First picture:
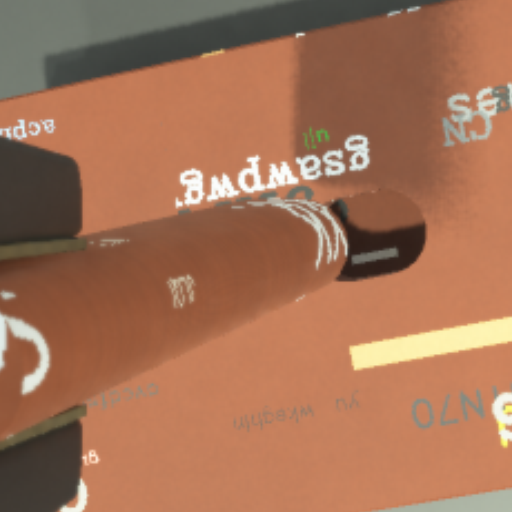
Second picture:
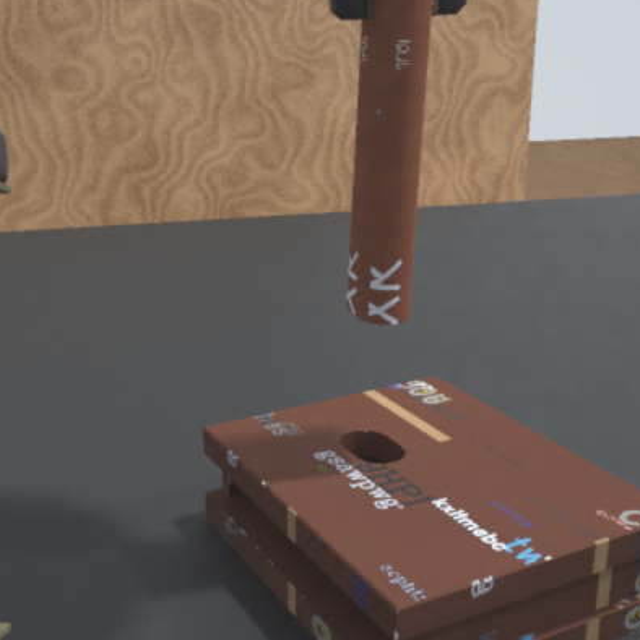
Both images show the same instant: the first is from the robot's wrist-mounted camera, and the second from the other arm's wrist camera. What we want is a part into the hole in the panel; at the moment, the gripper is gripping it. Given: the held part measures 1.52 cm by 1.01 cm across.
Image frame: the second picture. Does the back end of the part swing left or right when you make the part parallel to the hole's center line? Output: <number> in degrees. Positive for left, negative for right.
2

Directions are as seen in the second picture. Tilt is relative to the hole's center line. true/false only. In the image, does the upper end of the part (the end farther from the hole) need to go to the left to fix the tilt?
true

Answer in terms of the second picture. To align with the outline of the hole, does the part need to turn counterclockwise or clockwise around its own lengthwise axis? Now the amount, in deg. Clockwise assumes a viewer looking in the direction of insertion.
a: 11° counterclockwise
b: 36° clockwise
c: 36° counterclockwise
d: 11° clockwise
a

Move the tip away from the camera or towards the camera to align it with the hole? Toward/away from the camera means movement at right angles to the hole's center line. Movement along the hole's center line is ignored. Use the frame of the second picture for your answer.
away

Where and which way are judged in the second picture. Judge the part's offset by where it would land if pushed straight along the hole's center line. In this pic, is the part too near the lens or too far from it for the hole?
Too near
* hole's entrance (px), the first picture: [365, 235]
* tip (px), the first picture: [279, 245]
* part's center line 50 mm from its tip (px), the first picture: [87, 309]
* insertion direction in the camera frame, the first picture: [0.16, -0.02, 0.99]
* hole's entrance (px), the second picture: [372, 446]
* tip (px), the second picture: [377, 311]
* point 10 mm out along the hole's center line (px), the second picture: [373, 402]
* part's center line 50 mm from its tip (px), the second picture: [394, 46]
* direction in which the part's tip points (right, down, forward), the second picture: [-0.02, 0.94, 0.33]
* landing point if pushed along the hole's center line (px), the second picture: [373, 452]
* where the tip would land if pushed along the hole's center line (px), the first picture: [344, 229]

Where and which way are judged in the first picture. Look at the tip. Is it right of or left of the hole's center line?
left

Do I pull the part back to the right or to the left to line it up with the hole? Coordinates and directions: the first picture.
right

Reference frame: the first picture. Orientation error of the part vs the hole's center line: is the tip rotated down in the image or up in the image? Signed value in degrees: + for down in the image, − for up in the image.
-2

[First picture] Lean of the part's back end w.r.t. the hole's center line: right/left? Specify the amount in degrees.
left, 1°

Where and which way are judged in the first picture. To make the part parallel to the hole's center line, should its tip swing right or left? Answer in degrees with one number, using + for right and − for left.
-1
